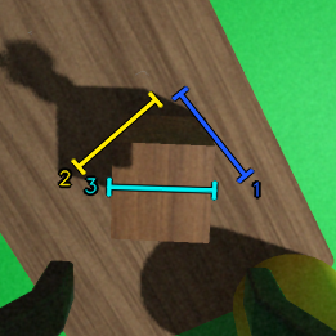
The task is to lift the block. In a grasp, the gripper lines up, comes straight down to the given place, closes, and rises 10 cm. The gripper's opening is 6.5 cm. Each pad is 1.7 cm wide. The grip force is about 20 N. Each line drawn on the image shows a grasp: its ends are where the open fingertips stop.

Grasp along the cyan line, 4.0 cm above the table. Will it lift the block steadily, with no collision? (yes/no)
yes
